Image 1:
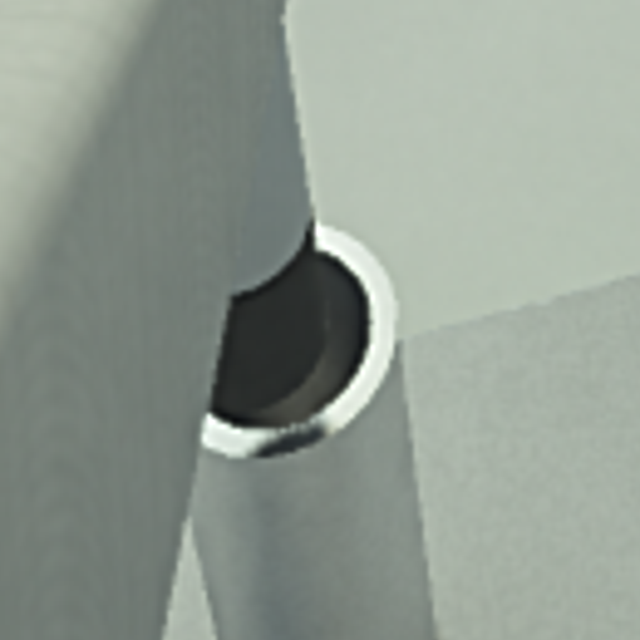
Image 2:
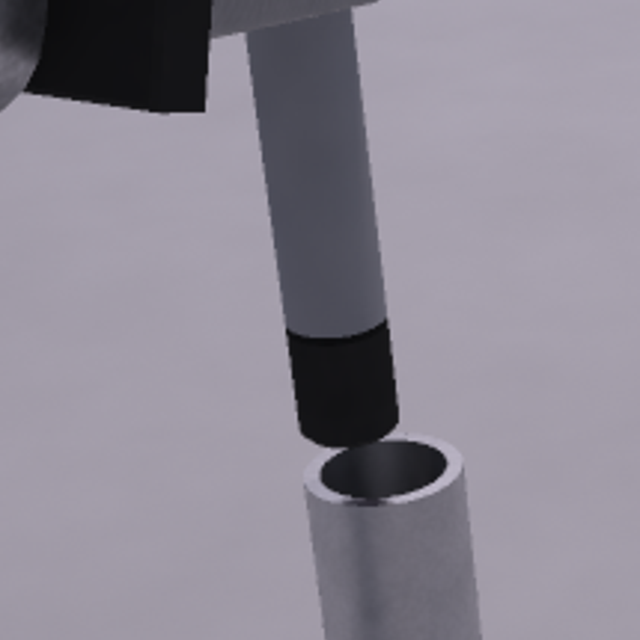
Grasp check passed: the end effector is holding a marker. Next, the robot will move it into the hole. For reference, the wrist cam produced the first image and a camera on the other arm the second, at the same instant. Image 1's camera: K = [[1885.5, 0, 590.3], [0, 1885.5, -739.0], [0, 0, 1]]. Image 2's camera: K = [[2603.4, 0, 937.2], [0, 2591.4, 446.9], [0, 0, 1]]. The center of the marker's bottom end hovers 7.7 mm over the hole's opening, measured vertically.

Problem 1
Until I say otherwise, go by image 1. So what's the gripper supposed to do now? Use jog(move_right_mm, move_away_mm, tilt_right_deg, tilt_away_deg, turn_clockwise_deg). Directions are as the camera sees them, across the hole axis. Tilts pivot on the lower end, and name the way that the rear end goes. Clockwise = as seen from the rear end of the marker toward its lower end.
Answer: jog(1.9, 5.2, 0, 0, 0)
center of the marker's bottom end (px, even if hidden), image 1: (252, 342)
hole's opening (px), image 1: (276, 333)
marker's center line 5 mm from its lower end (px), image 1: (244, 301)
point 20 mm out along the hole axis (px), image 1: (247, 167)
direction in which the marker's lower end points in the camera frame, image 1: [0.03, 0.88, 0.48]
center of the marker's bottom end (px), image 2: (350, 430)
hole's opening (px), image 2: (383, 468)
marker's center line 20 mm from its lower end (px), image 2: (330, 272)
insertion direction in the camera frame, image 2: [0.01, 0.89, 0.46]
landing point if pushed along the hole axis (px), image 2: (358, 489)
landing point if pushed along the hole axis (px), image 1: (264, 404)
